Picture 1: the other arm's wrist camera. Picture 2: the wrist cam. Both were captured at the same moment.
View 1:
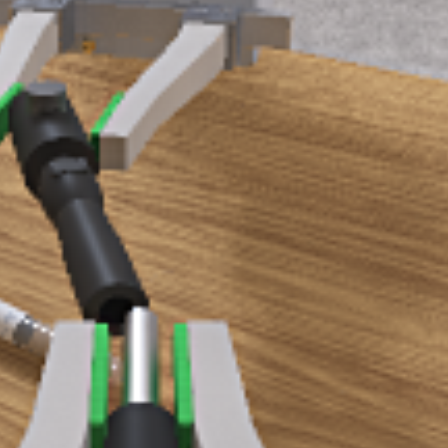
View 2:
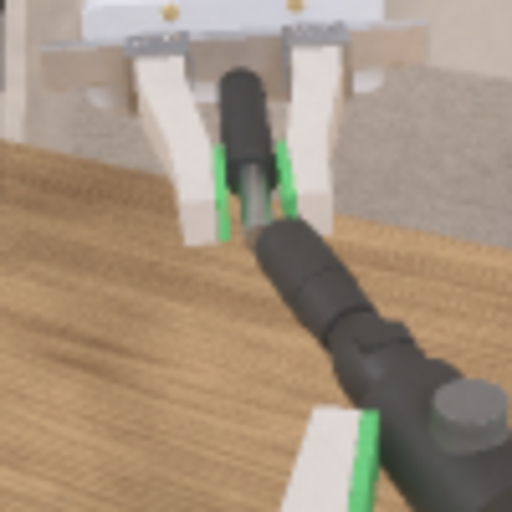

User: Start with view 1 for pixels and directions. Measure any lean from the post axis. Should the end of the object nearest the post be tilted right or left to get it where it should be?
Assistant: left

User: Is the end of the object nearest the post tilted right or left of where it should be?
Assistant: right

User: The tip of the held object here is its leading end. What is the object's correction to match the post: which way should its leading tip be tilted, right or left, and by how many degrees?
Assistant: Left, 14 degrees

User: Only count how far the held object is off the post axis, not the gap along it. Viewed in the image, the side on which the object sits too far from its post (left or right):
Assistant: Left

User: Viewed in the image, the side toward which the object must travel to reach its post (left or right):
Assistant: Right
